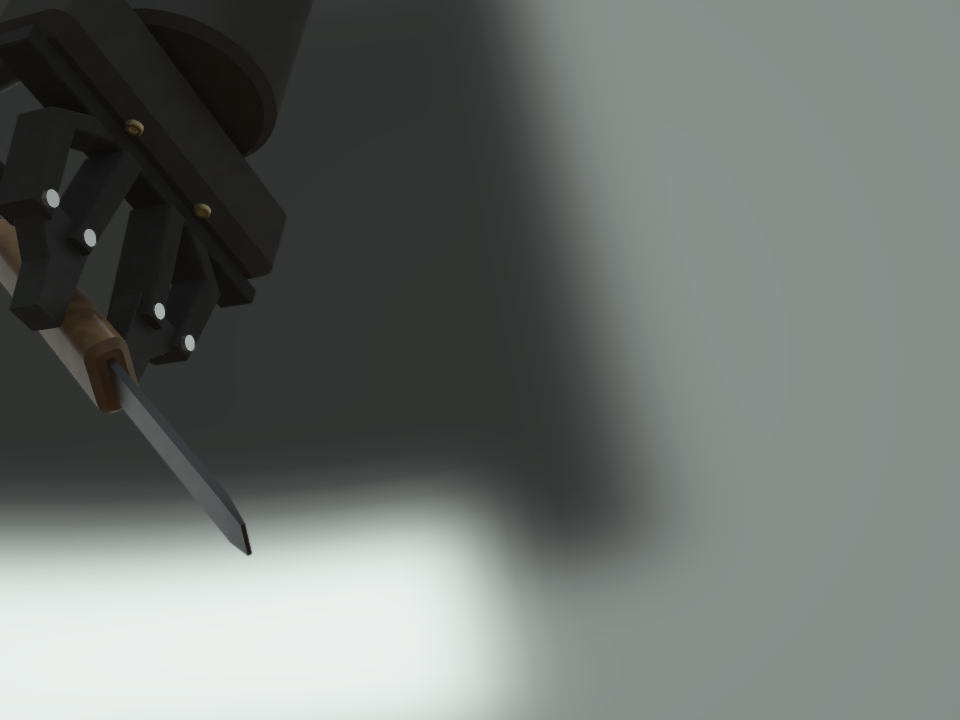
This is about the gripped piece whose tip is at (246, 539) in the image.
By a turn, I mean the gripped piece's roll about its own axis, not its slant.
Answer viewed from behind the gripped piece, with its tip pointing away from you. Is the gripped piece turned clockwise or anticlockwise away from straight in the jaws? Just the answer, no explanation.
anticlockwise
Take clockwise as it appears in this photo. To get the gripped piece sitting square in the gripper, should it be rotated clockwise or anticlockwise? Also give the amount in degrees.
anticlockwise, 24°
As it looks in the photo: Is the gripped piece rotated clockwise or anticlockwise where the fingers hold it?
clockwise
